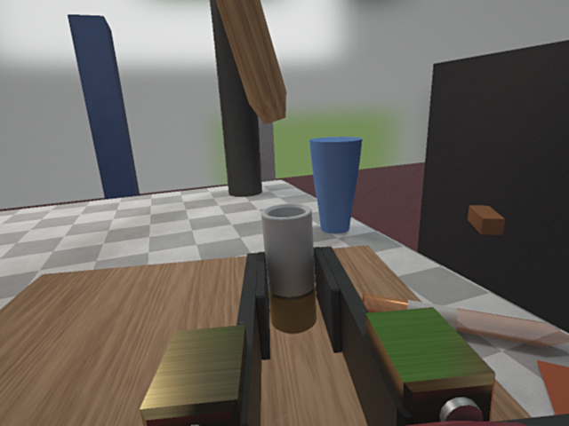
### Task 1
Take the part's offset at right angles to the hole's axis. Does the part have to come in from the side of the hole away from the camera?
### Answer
Yes
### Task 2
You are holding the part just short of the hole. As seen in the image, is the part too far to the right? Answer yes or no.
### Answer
No
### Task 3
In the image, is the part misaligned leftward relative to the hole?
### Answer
Yes
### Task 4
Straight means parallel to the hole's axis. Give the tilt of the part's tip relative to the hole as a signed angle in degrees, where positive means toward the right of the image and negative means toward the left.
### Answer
+13°
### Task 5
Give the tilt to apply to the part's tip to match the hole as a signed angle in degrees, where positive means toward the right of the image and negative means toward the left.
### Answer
-13°
